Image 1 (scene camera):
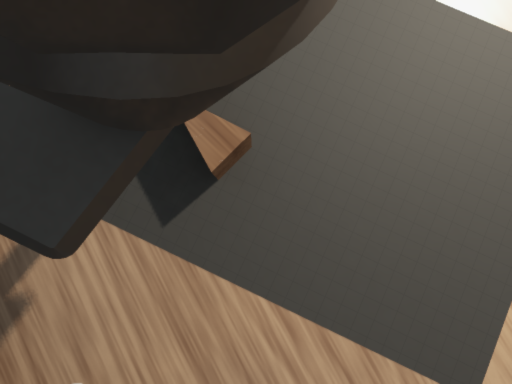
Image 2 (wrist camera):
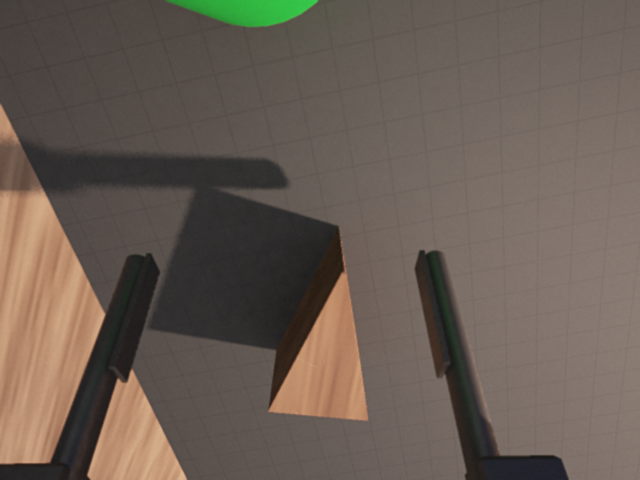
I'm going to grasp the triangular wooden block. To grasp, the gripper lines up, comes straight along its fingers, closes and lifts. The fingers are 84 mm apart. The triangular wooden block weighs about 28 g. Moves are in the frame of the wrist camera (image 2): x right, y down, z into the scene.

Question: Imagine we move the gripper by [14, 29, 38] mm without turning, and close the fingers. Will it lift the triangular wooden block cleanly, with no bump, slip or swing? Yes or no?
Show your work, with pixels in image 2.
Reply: Open fingertips: [225, 327] and [428, 324]
Their height above the table: 14 mm
Way in: clear.
The fingers overlap it by 28 mm from their tips.
Width at the pads: 32 mm
Once gripped, the pads press on it about 20° from head-on.
Weight: about 28 g
Center of mass: [325, 341]
The pads can hold that.
Answer: Yes

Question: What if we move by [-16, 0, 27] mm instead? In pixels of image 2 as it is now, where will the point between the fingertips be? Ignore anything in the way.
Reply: [250, 257]

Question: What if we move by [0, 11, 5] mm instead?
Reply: [287, 292]

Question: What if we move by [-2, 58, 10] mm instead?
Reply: [281, 425]
